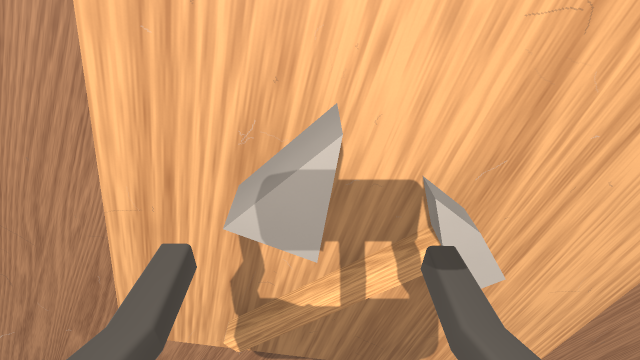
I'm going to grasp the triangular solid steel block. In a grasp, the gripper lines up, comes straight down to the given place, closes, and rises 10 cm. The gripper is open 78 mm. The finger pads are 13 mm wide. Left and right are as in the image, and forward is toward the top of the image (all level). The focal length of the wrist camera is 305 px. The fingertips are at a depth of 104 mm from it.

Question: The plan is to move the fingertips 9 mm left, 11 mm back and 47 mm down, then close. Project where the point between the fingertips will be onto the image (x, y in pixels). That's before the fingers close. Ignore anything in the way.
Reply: (293, 199)

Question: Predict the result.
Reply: It's held firmly, and lifts cleanly.

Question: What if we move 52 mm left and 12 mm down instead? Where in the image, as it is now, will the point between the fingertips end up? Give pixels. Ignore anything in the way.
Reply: (170, 234)

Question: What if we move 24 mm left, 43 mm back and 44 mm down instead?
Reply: (267, 251)

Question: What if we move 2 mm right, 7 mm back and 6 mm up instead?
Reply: (315, 285)

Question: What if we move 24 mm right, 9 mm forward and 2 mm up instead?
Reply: (383, 241)

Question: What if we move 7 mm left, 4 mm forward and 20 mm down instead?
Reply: (292, 212)

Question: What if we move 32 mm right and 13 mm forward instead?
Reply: (410, 228)

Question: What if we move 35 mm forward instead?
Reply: (307, 169)
